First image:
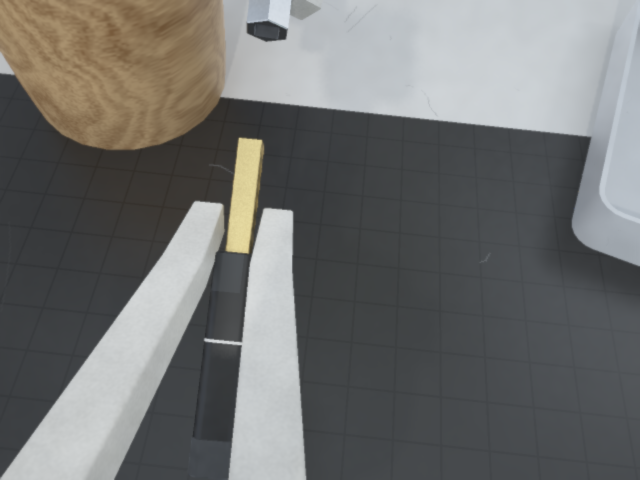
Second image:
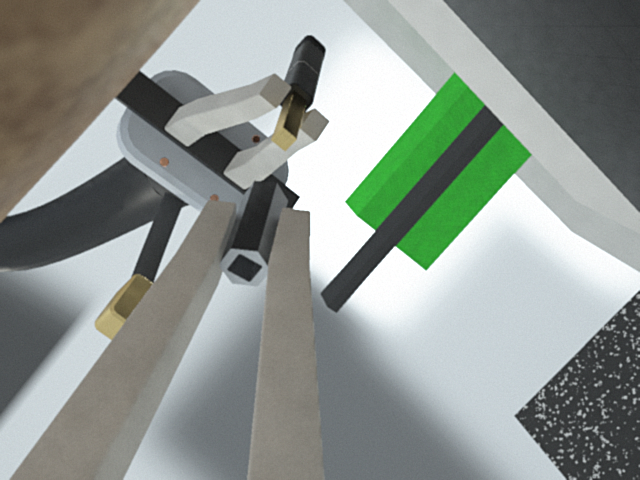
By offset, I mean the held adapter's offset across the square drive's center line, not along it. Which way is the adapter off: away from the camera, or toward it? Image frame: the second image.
away

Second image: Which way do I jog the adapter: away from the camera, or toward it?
toward

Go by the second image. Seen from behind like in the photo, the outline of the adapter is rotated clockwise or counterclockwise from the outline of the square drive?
counterclockwise

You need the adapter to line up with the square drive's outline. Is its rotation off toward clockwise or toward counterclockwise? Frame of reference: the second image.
It's off toward counterclockwise.
